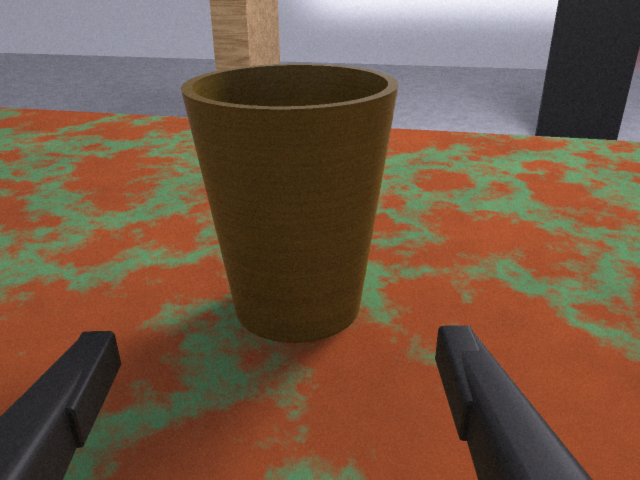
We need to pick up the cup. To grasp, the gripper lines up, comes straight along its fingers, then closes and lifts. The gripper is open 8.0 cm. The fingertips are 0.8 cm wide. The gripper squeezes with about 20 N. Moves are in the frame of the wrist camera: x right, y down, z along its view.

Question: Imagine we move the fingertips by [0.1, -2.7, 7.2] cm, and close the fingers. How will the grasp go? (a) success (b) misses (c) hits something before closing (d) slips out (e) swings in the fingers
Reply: a

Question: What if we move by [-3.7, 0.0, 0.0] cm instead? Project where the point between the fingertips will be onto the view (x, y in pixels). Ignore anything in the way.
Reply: [130, 345]

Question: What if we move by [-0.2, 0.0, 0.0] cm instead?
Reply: [268, 345]
